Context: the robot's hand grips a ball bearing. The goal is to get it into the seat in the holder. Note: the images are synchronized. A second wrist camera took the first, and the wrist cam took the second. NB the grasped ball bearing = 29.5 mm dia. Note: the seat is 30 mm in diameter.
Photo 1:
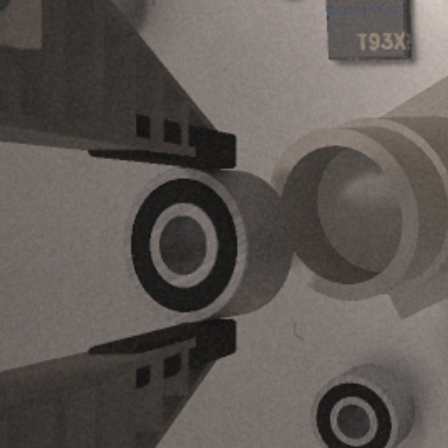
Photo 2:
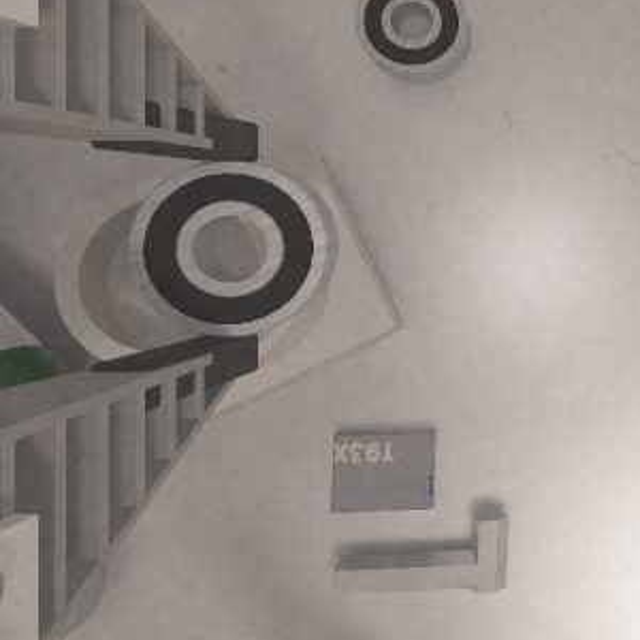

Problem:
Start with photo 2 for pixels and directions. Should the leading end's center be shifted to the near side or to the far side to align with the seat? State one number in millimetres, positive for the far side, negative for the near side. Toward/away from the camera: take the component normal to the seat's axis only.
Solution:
+14
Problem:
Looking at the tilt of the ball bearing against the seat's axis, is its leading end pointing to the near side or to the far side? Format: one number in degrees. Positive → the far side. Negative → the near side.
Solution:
+2.7
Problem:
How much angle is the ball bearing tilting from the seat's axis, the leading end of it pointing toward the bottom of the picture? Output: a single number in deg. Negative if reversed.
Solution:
-8.2
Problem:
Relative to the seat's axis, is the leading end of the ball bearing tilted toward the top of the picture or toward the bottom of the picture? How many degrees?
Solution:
Up, 8.2 degrees
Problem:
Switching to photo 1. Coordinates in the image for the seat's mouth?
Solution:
(340, 216)
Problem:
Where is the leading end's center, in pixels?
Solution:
(233, 242)
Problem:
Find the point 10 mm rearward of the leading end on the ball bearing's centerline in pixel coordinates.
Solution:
(189, 244)
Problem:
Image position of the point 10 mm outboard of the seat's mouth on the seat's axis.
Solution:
(307, 223)
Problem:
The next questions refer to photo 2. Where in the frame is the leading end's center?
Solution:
(250, 246)
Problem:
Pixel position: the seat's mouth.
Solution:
(171, 273)
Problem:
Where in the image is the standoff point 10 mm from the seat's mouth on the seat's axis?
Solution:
(150, 268)
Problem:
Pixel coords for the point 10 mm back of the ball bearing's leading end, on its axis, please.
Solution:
(233, 248)
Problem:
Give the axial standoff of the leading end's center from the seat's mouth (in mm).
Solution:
12 mm
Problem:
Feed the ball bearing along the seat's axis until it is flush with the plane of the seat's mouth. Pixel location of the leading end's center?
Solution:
(268, 252)
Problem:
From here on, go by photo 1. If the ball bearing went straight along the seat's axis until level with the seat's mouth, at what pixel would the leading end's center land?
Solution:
(278, 232)
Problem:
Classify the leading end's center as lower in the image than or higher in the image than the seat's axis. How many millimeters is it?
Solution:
0 mm
